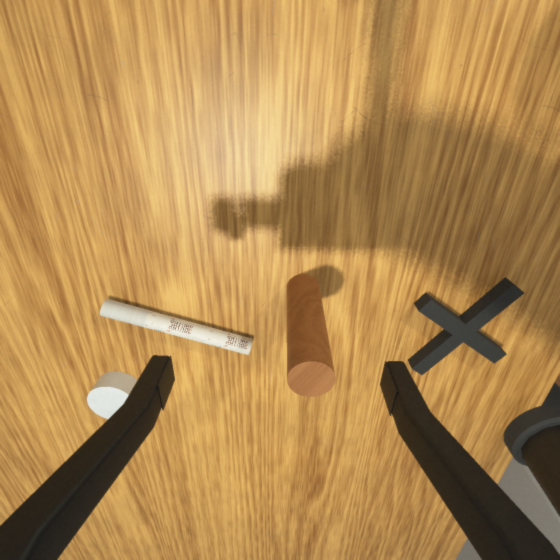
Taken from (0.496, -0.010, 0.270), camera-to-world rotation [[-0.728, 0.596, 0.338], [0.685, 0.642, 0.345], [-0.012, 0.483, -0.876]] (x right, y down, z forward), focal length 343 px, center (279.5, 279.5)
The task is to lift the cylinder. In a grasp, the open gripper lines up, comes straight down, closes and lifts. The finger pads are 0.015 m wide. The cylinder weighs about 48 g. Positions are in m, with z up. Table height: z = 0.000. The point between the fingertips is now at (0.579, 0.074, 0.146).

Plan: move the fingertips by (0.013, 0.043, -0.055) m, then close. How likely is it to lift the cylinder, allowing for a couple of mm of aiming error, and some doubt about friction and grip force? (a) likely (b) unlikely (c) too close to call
a

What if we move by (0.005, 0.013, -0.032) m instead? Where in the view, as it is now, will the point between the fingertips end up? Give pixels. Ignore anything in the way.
(287, 346)

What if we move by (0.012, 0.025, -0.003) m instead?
(294, 403)

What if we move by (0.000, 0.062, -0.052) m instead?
(341, 365)

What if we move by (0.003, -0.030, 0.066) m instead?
(196, 483)

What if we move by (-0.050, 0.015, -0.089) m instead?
(349, 251)

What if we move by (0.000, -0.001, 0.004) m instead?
(276, 375)

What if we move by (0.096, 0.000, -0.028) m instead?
(171, 414)

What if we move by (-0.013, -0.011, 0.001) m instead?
(281, 344)
